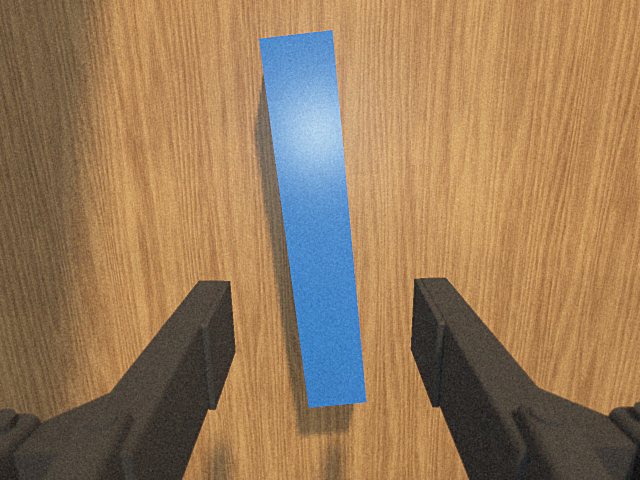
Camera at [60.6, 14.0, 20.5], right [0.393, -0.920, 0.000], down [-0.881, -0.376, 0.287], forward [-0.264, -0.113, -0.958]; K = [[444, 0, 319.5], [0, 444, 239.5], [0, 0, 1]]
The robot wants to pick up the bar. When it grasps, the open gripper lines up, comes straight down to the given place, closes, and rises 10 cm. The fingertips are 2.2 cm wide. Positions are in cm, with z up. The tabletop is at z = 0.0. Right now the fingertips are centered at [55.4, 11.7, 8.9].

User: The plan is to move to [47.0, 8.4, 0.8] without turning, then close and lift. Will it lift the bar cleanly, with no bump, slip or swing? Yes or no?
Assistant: No

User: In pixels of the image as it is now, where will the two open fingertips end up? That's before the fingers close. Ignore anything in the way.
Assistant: [267, 403] and [366, 402]

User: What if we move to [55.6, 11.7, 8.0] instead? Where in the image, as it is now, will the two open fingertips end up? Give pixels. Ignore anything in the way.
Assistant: [243, 297] and [411, 295]

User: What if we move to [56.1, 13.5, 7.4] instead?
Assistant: [197, 255] and [361, 253]

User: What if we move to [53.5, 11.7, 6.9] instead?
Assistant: [225, 335] and [375, 333]

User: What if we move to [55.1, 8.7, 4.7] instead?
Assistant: [324, 302] and [456, 300]

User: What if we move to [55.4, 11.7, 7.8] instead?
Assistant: [240, 300] and [404, 298]

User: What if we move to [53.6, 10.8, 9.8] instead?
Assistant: [236, 394] and [418, 392]

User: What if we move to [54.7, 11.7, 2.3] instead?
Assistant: [256, 261] and [374, 260]

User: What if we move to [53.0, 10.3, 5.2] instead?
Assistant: [263, 338] and [396, 336]
